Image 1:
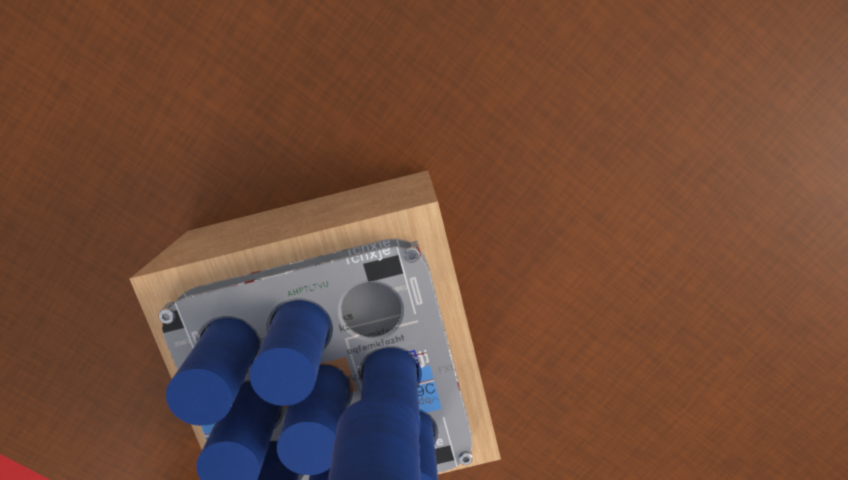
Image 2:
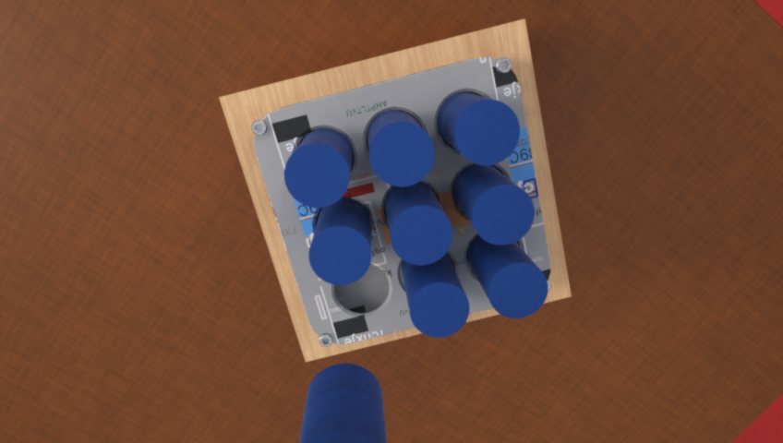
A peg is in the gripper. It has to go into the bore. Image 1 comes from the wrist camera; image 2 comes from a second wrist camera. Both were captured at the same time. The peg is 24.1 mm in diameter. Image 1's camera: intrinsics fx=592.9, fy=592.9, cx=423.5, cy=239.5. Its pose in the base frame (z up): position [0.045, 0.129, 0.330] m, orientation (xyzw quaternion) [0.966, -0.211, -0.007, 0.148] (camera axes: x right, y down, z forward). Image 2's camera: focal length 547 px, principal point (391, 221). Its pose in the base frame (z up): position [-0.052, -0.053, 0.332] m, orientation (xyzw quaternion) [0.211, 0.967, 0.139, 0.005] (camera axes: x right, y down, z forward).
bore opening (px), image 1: (371, 311)

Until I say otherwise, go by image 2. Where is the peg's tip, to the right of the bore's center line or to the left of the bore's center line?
left

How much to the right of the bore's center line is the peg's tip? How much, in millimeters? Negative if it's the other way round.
-5

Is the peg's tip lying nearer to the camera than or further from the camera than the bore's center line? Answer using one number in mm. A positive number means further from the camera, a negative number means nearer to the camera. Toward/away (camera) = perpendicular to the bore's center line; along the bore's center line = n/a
0
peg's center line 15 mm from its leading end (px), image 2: (343, 425)
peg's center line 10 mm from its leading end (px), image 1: (376, 454)
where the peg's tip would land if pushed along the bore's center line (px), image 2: (350, 289)
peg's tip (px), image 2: (344, 397)
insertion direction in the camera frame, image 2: [-0.05, -0.27, 0.96]
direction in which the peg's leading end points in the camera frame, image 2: [-0.06, -0.22, 0.97]
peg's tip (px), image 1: (377, 431)
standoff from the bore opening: 88 mm
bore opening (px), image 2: (361, 289)
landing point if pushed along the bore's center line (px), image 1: (382, 310)
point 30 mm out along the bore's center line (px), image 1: (368, 342)
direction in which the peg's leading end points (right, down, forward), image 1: [-0.03, -0.34, 0.94]
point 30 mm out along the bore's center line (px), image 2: (361, 316)
